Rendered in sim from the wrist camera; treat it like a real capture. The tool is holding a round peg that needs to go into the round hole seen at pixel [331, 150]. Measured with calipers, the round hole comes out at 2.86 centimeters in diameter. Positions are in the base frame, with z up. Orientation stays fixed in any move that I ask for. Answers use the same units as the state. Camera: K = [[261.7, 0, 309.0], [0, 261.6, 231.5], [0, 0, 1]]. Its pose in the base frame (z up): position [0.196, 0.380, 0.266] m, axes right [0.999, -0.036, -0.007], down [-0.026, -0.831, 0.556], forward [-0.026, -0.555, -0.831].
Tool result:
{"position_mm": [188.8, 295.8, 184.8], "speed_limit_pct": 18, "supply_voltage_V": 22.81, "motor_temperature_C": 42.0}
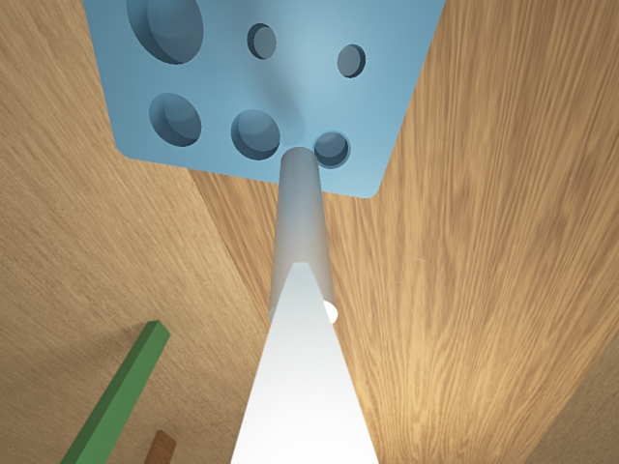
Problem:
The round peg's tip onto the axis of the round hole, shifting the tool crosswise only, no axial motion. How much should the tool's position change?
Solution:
[25.4, -0.1, 0.0]

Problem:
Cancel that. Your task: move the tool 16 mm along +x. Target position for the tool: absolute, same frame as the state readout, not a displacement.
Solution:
[204.8, 295.8, 184.8]
